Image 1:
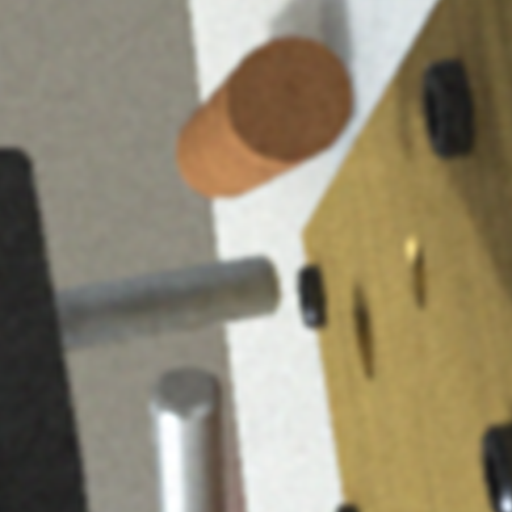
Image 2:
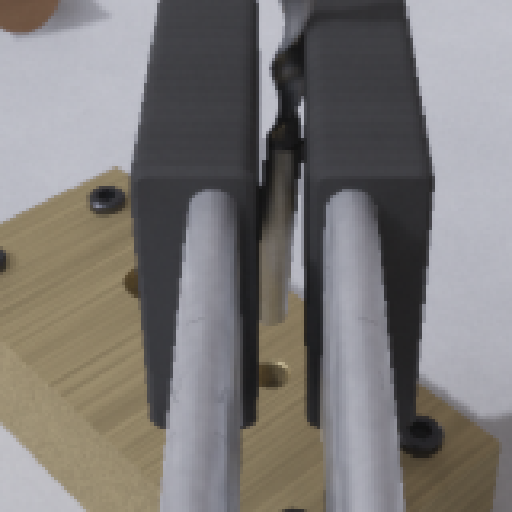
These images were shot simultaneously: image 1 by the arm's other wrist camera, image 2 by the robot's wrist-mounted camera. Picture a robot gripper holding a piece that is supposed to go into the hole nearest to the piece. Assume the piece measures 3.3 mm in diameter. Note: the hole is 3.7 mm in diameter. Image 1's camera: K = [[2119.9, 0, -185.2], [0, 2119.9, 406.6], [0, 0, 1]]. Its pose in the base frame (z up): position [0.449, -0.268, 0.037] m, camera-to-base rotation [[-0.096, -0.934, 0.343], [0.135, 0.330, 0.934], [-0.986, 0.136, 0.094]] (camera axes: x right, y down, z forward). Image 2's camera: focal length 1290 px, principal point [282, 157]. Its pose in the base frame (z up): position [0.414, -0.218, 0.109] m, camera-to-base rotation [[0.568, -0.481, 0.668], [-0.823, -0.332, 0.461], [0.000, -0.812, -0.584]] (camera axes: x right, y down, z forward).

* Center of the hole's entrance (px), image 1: [417, 272]
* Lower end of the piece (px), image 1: [273, 283]
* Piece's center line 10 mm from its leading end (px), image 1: [87, 316]
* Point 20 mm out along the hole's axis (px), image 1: [31, 326]
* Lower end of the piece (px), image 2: [269, 315]
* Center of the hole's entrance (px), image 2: [271, 374]
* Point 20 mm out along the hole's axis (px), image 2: [269, 218]
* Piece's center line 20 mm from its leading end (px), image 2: [281, 170]
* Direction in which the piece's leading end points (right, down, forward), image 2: [-0.06, 0.72, 0.70]
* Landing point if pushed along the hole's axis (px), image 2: [270, 367]
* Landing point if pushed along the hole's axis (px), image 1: [413, 264]
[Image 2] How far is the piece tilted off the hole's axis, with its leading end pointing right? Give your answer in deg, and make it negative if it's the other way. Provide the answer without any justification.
-3
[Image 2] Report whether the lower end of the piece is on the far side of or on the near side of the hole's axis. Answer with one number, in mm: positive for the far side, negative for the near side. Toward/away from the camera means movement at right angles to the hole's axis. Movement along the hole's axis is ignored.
1.0
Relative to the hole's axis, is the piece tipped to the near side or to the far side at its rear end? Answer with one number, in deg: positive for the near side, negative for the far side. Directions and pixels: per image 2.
9
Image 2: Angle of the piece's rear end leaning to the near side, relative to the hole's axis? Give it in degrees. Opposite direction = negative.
9
